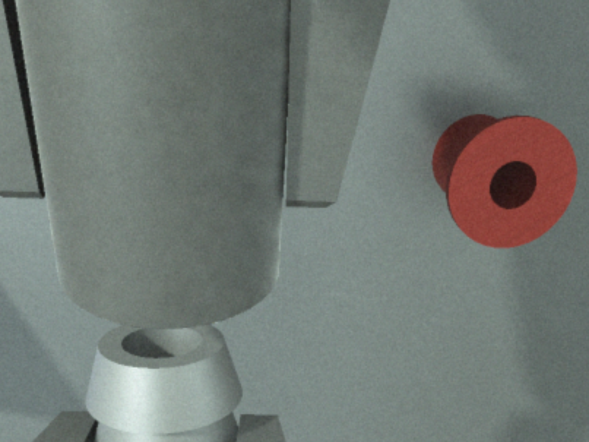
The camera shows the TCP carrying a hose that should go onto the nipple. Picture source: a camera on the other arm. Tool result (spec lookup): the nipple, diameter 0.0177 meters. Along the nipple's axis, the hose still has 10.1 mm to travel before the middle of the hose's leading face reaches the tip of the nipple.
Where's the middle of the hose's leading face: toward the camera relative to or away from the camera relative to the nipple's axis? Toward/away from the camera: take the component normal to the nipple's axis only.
toward
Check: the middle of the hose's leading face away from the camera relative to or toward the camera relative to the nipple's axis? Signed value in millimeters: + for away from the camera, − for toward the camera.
-5.2
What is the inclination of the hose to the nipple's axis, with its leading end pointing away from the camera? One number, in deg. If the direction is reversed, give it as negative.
12
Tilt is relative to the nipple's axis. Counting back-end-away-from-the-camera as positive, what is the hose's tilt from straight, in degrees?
-12 degrees
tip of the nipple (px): [162, 341]
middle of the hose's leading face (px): [171, 268]
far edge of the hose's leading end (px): [167, 218]
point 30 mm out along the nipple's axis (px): [143, 49]
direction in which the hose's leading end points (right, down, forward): [-0.06, 0.80, 0.60]
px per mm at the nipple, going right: 9.1
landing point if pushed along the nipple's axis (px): [176, 360]
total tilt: 12°
